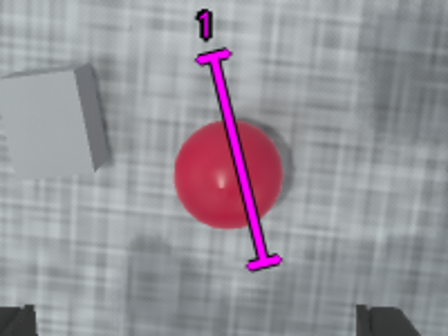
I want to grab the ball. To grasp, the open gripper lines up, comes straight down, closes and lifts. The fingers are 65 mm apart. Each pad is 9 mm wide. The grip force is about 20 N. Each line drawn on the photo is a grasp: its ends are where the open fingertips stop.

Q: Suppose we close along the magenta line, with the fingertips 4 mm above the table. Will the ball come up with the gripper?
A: Yes.
